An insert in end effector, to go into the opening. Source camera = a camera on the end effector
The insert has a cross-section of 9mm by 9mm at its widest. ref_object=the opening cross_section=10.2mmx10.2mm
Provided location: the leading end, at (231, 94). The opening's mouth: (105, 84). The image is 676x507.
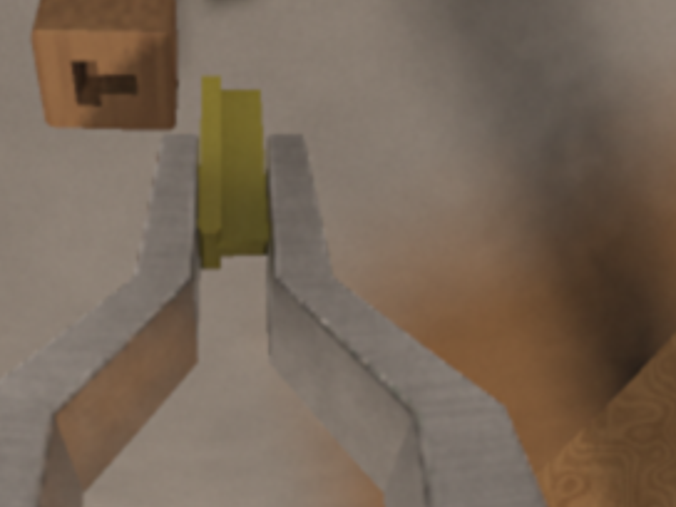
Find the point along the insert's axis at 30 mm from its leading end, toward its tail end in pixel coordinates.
(233, 247)
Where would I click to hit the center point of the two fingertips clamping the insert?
(233, 186)
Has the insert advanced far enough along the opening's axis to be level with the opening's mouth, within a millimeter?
no
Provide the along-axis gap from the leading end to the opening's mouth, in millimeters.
3.2 mm
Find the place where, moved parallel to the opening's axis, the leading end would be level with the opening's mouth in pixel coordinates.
(231, 80)
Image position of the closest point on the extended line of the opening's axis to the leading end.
(103, 98)
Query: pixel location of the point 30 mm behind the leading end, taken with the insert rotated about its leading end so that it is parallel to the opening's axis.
(232, 255)
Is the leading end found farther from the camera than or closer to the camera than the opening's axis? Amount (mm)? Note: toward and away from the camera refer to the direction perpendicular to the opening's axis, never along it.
closer, 3.0 mm
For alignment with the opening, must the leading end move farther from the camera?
yes
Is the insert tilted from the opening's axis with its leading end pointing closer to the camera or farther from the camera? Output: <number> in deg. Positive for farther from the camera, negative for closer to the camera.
3.5
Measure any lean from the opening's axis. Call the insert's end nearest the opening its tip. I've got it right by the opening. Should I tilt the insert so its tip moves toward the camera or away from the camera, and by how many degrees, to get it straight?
Tip toward the camera, 3.5°
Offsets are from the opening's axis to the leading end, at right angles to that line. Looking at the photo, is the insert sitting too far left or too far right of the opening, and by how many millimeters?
Too far right, 19.8 mm
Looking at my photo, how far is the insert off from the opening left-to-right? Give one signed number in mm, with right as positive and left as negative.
+19.8 mm
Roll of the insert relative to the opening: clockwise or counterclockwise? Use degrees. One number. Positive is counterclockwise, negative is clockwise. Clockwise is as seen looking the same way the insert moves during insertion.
1.4
